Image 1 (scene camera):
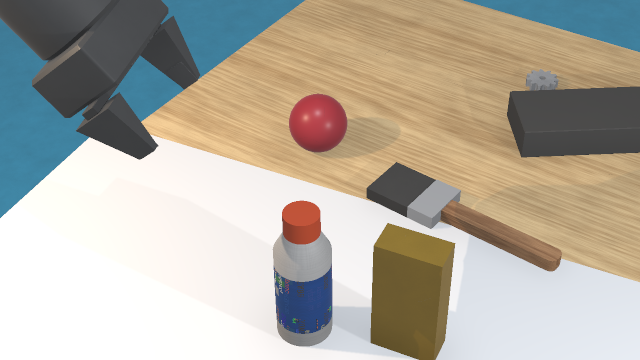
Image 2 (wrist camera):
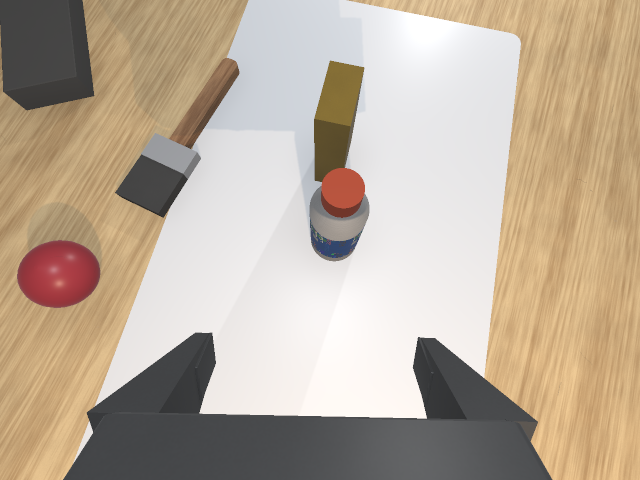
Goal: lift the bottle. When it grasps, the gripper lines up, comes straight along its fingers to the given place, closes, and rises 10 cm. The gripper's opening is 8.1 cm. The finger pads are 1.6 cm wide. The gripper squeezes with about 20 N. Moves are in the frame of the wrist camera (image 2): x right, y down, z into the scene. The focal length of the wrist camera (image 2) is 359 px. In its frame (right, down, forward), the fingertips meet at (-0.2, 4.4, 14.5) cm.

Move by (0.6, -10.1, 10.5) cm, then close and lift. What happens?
It's held firmly, and lifts cleanly.

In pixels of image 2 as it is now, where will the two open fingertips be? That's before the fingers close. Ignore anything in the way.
(268, 157) and (384, 160)

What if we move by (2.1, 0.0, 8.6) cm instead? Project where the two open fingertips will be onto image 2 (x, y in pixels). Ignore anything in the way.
(286, 307) and (412, 310)

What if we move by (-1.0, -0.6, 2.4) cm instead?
(207, 319) and (379, 323)

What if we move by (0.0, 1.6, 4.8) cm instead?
(240, 351) and (391, 354)

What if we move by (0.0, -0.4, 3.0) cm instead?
(232, 320) and (398, 324)
